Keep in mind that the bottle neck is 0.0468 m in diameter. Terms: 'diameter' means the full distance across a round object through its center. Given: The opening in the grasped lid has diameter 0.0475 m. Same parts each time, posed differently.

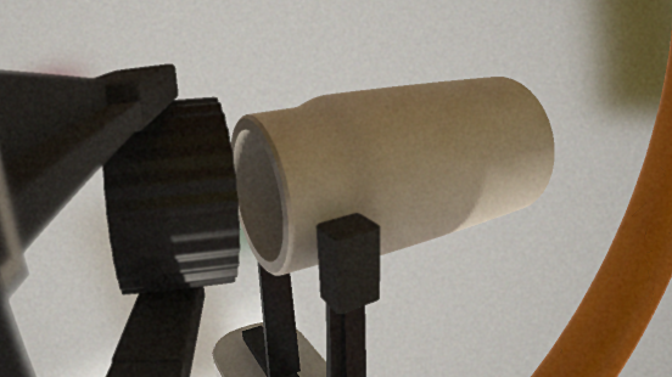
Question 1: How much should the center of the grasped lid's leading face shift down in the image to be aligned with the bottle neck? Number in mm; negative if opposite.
3.6
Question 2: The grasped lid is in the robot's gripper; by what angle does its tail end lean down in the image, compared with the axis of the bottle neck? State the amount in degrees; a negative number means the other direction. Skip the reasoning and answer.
-6
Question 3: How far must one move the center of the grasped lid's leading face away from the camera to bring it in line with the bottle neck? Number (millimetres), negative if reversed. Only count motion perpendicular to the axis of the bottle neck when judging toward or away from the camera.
2.2
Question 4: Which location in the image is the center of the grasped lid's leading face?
(221, 190)
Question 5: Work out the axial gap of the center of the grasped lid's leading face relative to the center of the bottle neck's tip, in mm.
10.0 mm

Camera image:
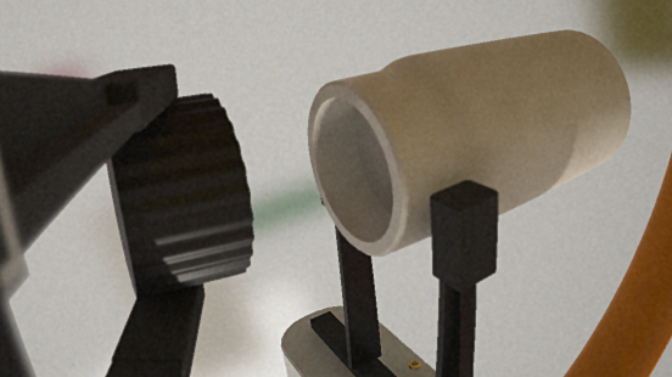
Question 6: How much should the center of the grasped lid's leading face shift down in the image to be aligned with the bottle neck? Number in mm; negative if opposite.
6.6
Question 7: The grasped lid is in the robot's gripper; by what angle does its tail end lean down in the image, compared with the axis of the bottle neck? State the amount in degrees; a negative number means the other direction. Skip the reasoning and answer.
-5
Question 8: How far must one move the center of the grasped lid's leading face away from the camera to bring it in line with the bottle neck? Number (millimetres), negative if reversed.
-20.9
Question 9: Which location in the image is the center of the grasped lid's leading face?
(220, 184)
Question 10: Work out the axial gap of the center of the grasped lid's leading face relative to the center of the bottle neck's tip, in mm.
28.2 mm

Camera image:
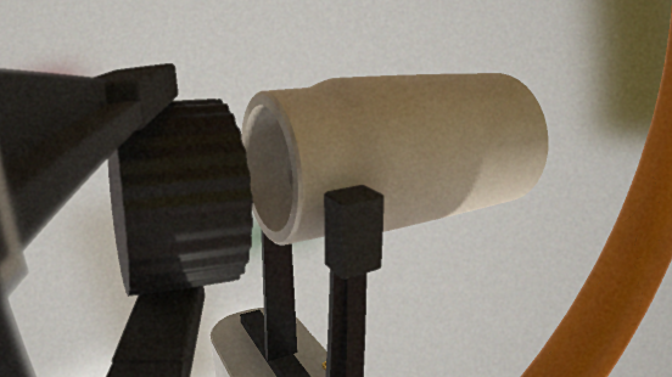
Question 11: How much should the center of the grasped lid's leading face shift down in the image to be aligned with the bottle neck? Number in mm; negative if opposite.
-4.2
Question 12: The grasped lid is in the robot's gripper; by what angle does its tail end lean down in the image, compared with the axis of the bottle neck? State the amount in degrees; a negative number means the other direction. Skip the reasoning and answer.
-3
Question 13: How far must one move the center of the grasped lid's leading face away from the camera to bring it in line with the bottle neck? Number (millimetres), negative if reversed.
5.4
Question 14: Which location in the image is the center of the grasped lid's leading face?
(221, 190)
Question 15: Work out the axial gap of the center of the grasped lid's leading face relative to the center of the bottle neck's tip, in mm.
16.1 mm

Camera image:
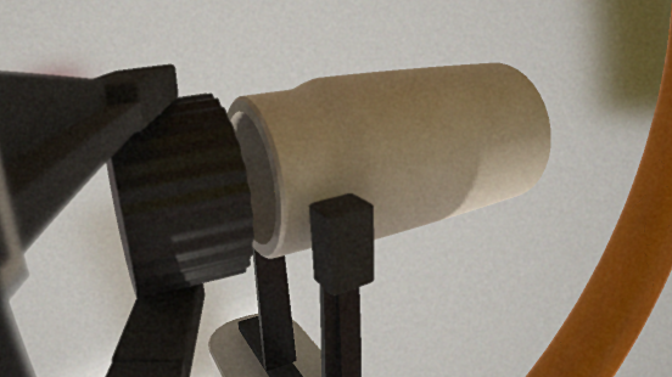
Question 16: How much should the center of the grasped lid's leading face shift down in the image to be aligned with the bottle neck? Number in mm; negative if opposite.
0.0
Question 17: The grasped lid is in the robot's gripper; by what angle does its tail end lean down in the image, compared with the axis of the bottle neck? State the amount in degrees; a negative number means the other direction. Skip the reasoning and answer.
0
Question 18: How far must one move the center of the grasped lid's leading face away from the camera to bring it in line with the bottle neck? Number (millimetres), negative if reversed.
0.0
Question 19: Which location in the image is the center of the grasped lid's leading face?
(220, 184)
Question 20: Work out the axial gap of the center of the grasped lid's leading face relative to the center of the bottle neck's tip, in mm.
8.4 mm

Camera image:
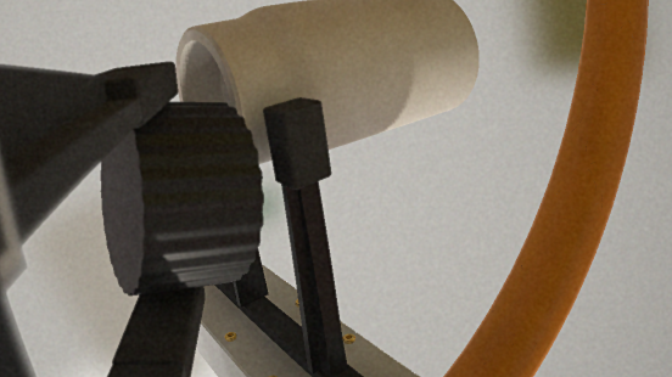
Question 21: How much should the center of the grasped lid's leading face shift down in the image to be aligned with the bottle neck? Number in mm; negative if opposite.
-26.9
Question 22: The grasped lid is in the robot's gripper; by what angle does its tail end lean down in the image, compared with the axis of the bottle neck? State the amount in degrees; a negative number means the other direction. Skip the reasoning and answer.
-14
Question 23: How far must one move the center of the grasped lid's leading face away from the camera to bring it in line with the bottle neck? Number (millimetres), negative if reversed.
9.3
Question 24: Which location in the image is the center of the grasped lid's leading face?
(219, 192)
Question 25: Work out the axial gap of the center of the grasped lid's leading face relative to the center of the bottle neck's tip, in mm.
6.7 mm

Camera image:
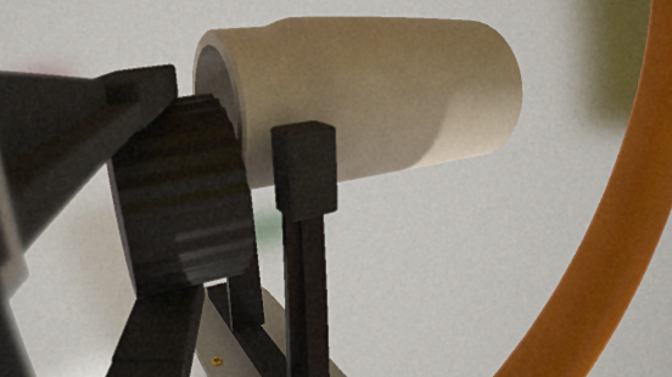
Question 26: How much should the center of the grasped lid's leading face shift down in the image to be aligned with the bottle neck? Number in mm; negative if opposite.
-20.3
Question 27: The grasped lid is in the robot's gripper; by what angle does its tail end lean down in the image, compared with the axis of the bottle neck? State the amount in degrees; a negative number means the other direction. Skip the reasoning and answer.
1
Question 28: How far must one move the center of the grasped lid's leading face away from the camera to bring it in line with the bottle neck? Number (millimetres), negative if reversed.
2.3
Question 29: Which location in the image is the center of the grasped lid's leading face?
(220, 184)
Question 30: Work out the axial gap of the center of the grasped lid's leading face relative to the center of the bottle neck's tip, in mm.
1.6 mm

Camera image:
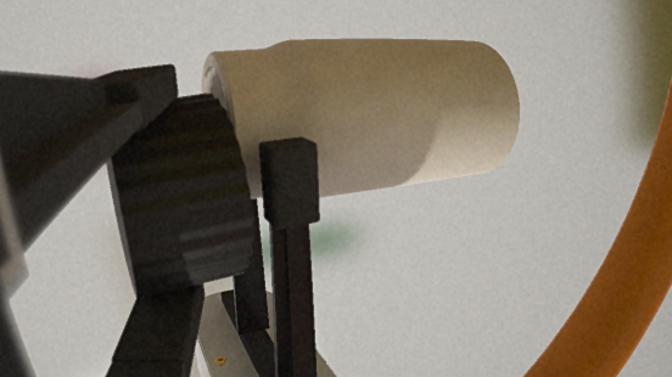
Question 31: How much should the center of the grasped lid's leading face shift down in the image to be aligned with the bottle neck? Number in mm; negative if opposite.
-16.7
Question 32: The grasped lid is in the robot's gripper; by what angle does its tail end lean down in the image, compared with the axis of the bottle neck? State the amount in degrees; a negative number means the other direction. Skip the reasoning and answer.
4
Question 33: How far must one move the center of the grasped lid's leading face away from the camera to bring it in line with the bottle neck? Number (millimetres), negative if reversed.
14.9
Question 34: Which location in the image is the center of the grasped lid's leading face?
(220, 184)
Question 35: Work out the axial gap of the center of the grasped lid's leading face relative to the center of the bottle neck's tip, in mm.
3.1 mm

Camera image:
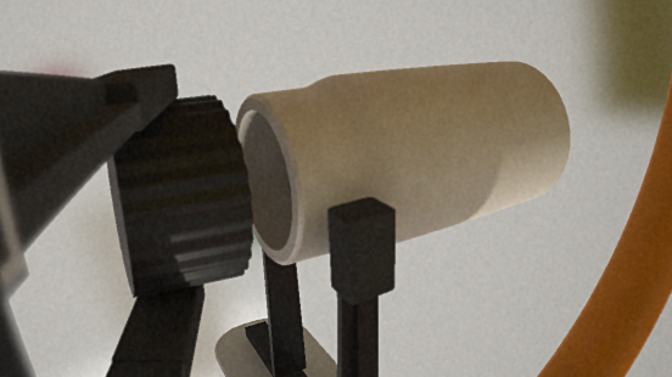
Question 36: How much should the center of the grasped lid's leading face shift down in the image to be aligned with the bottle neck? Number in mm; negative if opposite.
0.7
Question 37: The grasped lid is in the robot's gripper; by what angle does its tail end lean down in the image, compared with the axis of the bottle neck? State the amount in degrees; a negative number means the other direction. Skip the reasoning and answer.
-2
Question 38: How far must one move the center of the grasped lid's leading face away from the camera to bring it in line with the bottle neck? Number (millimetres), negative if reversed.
-7.9
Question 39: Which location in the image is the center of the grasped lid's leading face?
(221, 186)
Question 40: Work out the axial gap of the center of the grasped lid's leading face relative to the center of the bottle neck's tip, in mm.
9.3 mm
